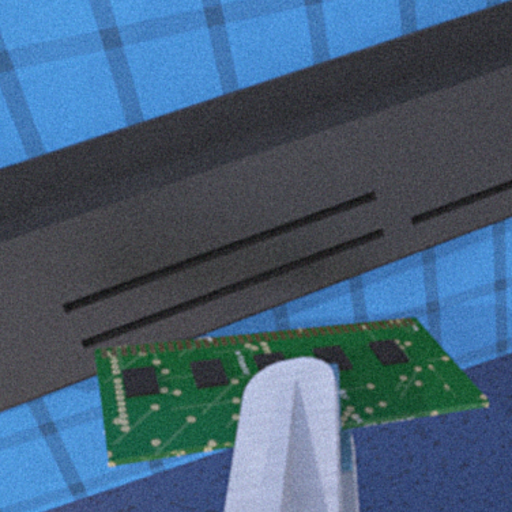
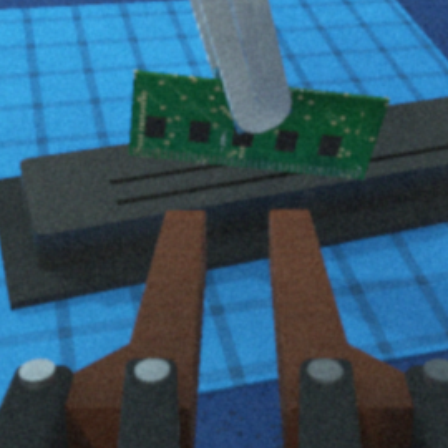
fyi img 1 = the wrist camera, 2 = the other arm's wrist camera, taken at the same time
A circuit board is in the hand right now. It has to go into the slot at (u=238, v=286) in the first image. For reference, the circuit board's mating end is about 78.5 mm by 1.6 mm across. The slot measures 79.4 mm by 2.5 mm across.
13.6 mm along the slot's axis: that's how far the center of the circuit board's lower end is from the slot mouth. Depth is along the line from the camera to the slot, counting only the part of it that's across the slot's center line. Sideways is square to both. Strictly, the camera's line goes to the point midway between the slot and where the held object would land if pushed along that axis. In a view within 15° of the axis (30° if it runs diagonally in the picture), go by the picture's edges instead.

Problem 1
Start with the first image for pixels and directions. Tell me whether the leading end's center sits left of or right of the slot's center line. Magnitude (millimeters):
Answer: 1.5 mm right
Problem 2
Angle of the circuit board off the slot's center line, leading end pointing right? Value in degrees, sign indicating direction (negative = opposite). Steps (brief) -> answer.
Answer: Leading end at [268, 333]
10 mm back along its center line: [280, 358]
If it were straight, that would be at [279, 355]
The difference has a component of 0.4 px right
At about 4.47 px/mm, that's 0.4 / 4.47 = 0.1 mm
Its rear end leans asin(0.1 / 10) = 1° that way, so its leading end points left
Answer: -1
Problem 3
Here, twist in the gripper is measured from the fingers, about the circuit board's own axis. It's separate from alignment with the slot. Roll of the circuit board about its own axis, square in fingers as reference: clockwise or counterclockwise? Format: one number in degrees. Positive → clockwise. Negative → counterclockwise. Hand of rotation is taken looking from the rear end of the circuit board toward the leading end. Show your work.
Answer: Across its leading end, its midline runs from [102, 350] to [408, 319]
Square in the fingers, that would run from [115, 394] to [410, 277]
So it's rolled about 20° clockwise
Answer: 20
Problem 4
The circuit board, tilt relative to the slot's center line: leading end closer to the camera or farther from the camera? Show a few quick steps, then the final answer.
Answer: If it were straight, the circuit board would be seen about 33° from end-on
It's seen about 38° from end-on
Its rear end leans 38 - 33 = 5° farther from the camera, so its leading end points closer to the camera
Answer: Closer
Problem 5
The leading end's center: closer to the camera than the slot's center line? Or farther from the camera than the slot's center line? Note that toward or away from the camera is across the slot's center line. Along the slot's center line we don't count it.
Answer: Farther
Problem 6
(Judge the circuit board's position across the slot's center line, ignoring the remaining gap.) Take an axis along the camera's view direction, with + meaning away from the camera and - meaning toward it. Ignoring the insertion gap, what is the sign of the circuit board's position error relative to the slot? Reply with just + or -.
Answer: +
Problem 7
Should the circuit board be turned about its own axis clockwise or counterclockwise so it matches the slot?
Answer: Counterclockwise
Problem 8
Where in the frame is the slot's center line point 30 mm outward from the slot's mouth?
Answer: [267, 347]
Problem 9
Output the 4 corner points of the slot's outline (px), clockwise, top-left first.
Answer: [83, 339], [379, 228], [381, 237], [88, 347]
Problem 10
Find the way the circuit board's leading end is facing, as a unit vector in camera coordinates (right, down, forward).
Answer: [-0.33, -0.50, 0.80]
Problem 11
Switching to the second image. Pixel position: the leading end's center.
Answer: [246, 166]
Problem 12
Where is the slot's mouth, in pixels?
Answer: [229, 183]
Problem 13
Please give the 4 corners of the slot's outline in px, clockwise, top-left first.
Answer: [118, 199], [329, 164], [332, 169], [120, 204]
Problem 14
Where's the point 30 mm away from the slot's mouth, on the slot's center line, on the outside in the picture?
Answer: [237, 114]
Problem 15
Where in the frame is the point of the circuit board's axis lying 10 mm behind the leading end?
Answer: [251, 144]
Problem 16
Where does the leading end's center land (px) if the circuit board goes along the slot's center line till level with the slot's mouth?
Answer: [243, 196]
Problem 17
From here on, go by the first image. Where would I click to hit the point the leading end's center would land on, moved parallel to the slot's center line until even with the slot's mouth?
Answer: [255, 307]
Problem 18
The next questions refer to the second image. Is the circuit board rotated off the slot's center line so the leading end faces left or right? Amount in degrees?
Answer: 3 degrees left
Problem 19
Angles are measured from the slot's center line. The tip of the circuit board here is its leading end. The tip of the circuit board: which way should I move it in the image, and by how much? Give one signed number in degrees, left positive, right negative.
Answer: -3°
